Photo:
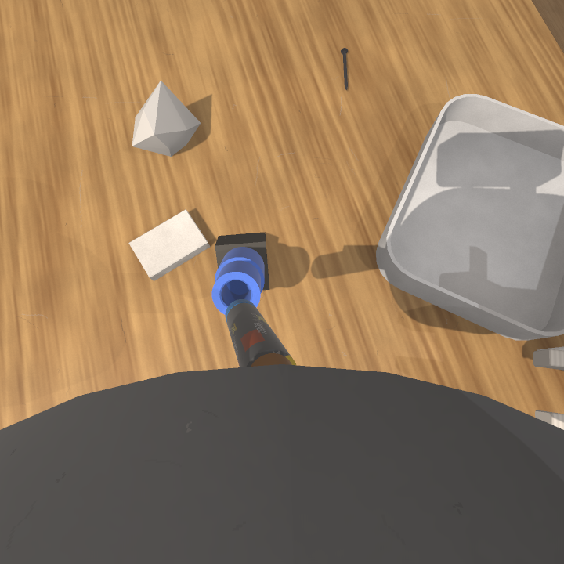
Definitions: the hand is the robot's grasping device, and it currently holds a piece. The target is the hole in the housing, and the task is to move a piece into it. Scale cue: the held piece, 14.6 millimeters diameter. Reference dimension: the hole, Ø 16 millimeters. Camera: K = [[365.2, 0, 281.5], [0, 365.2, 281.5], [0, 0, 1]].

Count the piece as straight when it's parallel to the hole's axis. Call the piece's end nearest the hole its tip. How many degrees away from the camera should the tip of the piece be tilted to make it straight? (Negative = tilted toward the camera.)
-10°
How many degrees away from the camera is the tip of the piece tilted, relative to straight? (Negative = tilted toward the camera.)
10°
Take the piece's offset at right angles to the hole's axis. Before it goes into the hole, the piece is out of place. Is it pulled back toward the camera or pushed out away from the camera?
Pulled back
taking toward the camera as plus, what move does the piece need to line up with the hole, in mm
-1.5 mm
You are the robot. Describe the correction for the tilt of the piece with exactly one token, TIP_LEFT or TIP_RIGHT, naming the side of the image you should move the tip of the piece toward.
TIP_RIGHT
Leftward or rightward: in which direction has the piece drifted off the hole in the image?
Rightward
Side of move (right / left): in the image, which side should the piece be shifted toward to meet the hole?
Left
